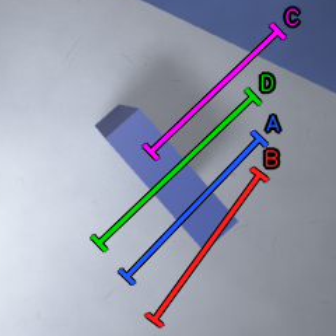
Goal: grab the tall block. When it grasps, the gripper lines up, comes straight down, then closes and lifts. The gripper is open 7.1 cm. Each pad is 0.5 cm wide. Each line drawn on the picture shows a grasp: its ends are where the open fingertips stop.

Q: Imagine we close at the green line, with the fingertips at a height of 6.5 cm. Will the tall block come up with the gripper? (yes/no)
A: yes
